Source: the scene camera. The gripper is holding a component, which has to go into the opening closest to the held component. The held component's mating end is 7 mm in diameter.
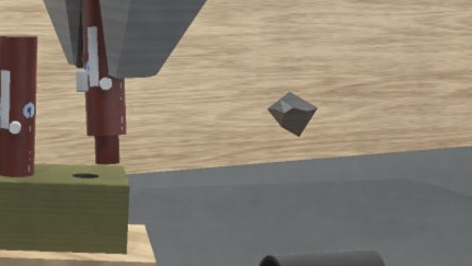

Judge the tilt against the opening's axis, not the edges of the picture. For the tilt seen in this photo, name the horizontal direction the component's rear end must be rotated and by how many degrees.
Right, 4.2°

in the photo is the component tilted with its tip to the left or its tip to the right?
right

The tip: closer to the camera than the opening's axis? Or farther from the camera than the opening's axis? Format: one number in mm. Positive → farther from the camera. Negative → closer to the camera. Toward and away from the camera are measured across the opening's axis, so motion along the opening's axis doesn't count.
-5

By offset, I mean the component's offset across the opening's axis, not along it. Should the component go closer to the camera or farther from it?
Farther

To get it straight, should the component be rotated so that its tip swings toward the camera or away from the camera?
Away from the camera

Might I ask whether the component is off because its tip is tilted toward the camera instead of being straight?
Yes
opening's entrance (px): [85, 175]
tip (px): [107, 163]
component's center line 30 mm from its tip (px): [103, 58]
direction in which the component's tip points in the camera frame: [0.05, 1.00, 0.09]
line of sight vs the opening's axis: 79.4 degrees
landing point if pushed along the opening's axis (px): [107, 179]
